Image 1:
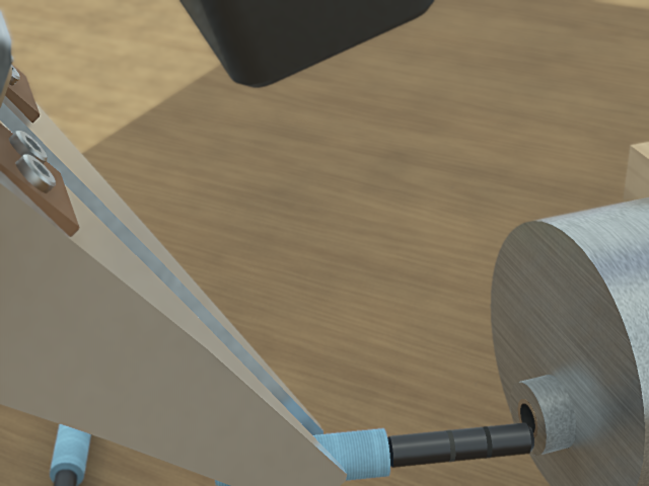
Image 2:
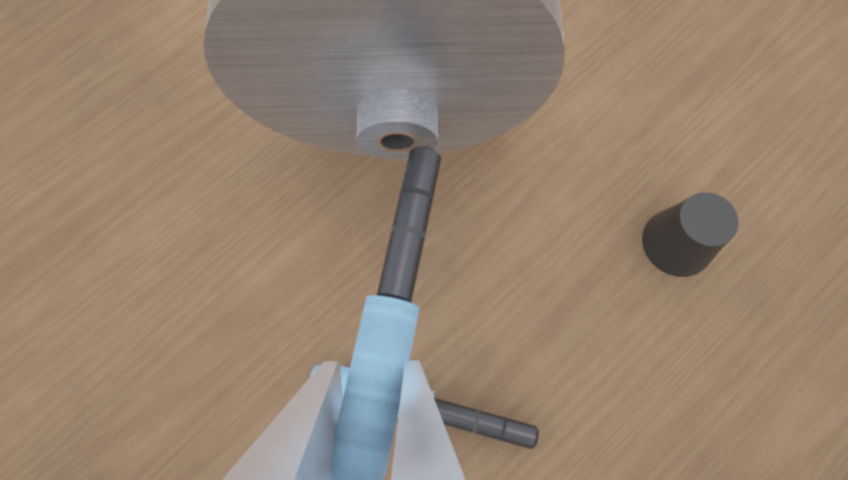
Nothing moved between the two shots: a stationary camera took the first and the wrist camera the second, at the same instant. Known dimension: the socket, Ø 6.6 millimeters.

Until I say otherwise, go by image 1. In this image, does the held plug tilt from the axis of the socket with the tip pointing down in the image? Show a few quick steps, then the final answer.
Tip at [531, 437]
30 mm back along its center line: [386, 452]
If it were straight, that would be at [394, 473]
The difference has a component of 22.6 px up in the image
At about 5.13 px/mm, that's 22.6 / 5.13 = 4.4 mm
Its back end leans asin(4.4 / 30) = 8° that way, so its tip points down in the image
Answer: yes
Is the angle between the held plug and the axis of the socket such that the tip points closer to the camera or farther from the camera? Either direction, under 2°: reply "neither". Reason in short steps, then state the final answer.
If it were straight, the held plug would be seen about 66° from end-on
It's seen about 75° from end-on
Its back end leans 75 - 66 = 9° farther from the camera, so its tip points closer to the camera
Answer: closer
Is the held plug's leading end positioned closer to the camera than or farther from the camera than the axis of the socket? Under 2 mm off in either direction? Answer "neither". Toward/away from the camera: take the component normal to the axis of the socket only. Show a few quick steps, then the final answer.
Image 1: tip at [531, 437], socket at [527, 418]
Image 2: tip at [426, 151], socket at [397, 141]
Let g be the gap along the axis, d the offset away from image 1's camera, and s the offset downward in image 1
s ≈ 3.9 mm
In image 1 it looks 0.4 mm out along the axis: 0.91 g + 0.41 d = 0.4
In image 2 it looks 5.5 mm across the axis (right is positive): -0.66 d + 0.75 s = 5.5
Solving: g = 2.2 mm, d = -3.9 mm
Answer: closer
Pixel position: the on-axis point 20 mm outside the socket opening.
[439, 441]
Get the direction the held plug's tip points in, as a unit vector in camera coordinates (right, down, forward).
[0.99, -0.08, 0.11]
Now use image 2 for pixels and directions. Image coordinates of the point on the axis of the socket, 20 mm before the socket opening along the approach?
[396, 240]
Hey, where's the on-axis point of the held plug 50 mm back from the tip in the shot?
[367, 420]
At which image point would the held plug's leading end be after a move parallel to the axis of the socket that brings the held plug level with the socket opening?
[426, 141]
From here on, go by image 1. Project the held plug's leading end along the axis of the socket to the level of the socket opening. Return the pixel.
[540, 435]
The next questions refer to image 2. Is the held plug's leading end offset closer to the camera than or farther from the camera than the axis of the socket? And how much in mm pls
closer, 0.2 mm
